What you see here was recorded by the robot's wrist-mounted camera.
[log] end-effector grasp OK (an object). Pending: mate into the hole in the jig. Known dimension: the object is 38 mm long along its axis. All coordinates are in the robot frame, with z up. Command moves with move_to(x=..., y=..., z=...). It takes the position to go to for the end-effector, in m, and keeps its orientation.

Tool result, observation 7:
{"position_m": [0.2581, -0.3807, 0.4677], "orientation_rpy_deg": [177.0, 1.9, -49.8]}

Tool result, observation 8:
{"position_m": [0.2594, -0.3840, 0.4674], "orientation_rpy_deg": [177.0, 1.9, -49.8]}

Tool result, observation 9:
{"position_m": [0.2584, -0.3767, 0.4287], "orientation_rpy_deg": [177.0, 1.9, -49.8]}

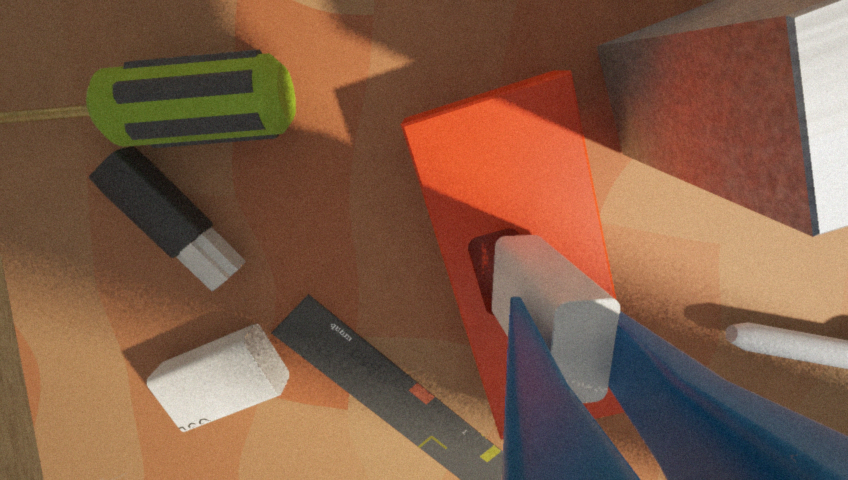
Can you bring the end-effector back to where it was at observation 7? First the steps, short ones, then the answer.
Now at [0.2584, -0.3767, 0.4287]
Move by [-0.0003, -0.0040, 0.0390]
x: 0.2584 - 0.0003 = 0.2581
y: -0.3767 - 0.0040 = -0.3807
z: 0.4287 + 0.0390 = 0.4677
Final answer: move_to(x=0.2581, y=-0.3807, z=0.4677)

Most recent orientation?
[177.0, 1.9, -49.8]
